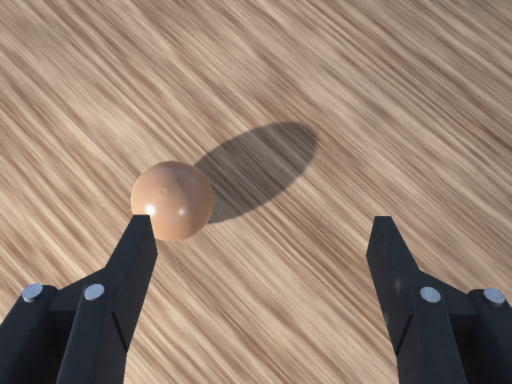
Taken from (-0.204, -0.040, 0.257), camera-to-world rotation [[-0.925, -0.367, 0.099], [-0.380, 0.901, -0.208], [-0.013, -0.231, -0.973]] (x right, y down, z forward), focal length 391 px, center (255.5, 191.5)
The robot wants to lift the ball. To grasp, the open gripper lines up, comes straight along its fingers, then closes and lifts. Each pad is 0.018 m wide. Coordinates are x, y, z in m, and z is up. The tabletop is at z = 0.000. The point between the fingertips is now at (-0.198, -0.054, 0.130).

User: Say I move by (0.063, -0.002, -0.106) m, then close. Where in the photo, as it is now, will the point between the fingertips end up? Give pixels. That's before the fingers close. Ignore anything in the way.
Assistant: (166, 214)

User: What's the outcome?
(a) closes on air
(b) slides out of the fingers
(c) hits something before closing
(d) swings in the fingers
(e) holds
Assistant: e

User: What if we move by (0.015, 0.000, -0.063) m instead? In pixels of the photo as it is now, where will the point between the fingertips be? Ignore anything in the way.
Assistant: (232, 240)

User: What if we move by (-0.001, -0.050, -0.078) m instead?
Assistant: (298, 169)
